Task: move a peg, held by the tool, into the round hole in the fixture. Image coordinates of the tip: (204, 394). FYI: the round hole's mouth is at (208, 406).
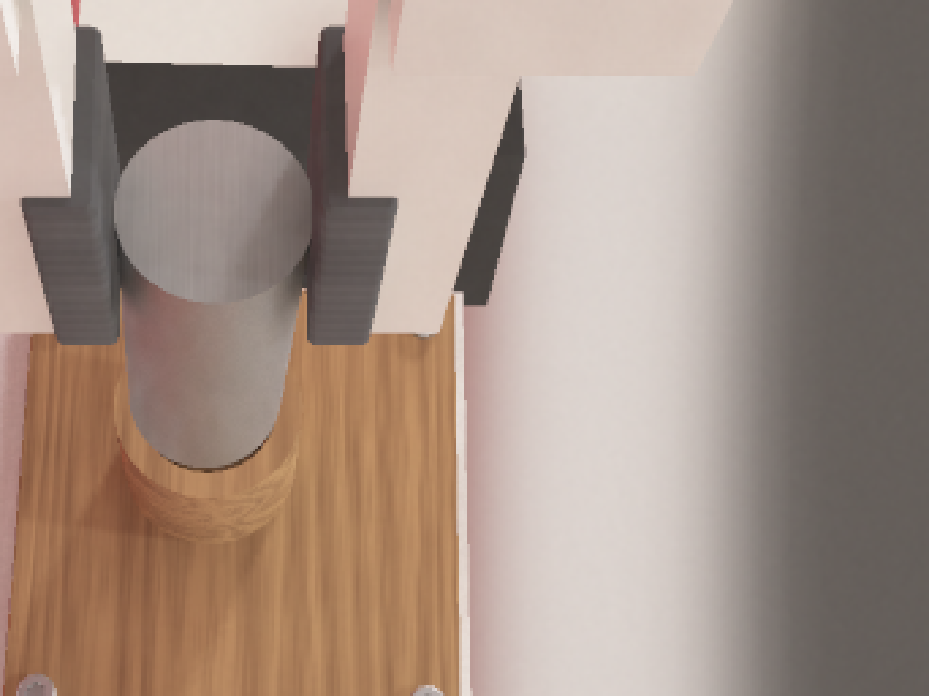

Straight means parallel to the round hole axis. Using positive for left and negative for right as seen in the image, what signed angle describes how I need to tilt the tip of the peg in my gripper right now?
-2°
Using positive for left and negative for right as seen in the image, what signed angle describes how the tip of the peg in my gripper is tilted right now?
2°
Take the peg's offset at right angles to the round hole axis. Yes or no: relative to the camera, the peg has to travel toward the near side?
No
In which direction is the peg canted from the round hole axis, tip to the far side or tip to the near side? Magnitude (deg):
1° to the far side
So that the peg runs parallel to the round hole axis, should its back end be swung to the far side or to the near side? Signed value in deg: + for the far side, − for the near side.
1
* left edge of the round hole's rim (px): (139, 409)
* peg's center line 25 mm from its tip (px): (208, 329)
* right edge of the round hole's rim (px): (276, 403)
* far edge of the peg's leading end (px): (202, 324)
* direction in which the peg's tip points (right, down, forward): [-0.03, 0.33, 0.94]
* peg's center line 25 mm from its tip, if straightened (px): (201, 326)
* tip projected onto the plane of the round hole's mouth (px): (207, 454)
